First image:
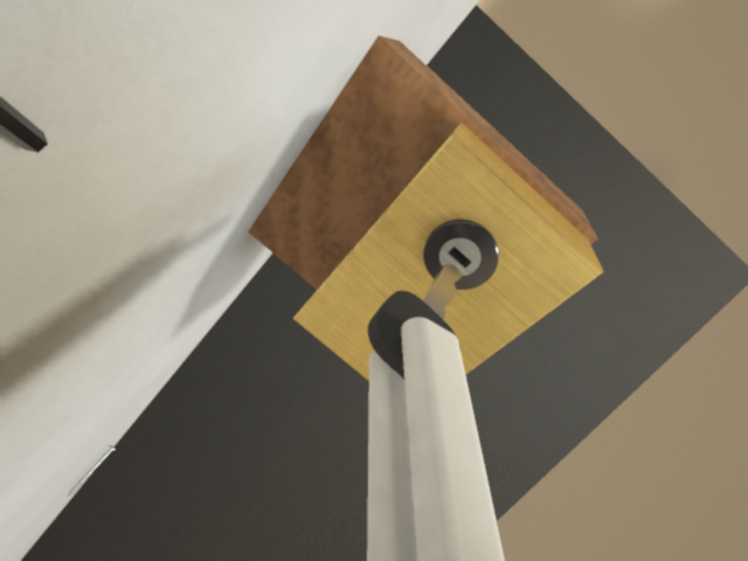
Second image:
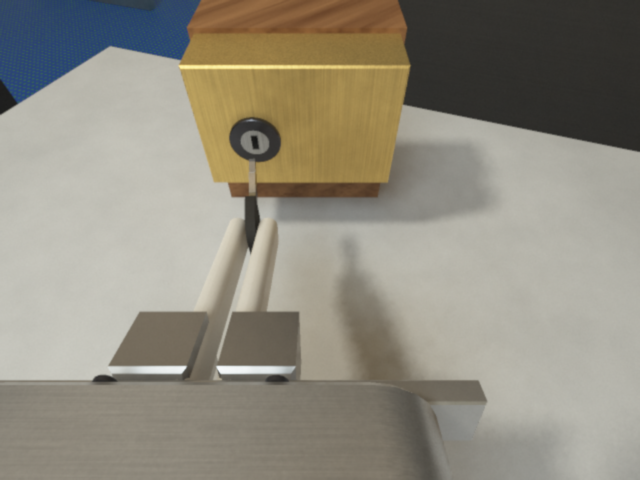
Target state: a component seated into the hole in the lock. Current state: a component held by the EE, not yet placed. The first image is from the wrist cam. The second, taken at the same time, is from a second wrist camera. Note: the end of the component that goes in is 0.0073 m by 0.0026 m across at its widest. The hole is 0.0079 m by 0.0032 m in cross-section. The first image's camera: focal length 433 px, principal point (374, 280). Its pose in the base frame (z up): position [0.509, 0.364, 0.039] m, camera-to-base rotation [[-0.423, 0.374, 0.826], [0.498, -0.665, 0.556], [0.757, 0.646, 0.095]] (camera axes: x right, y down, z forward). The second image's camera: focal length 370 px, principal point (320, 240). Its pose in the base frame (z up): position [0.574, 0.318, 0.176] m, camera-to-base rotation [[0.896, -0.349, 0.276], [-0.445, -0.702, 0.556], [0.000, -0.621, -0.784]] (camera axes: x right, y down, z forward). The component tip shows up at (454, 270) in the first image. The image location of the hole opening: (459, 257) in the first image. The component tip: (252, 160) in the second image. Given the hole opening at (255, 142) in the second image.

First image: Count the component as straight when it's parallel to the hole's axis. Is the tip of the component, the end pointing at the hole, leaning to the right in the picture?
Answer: Yes
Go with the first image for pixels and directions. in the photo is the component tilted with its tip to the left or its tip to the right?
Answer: right
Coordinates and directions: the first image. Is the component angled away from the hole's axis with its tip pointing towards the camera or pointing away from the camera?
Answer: Towards
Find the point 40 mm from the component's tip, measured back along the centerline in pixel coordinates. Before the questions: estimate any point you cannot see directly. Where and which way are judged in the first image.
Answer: (412, 345)
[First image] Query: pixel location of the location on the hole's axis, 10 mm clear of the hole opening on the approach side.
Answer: (457, 269)
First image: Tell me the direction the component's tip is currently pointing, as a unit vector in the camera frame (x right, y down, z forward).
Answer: [0.39, -0.44, 0.81]
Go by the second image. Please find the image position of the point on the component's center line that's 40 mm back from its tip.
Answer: (253, 233)
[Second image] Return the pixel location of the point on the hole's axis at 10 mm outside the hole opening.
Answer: (252, 156)
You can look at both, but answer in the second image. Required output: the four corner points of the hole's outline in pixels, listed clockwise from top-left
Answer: (250, 135), (257, 135), (259, 149), (252, 149)
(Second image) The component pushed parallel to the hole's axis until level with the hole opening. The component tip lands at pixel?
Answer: (255, 144)
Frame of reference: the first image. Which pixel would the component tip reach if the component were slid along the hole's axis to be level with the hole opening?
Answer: (458, 255)
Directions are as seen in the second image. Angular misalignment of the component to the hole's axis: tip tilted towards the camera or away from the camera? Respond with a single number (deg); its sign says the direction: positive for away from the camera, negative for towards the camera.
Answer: -3
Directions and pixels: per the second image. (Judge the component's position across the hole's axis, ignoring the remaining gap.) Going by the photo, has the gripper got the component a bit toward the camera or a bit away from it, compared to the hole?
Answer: A bit away from the camera, 0.8 mm.
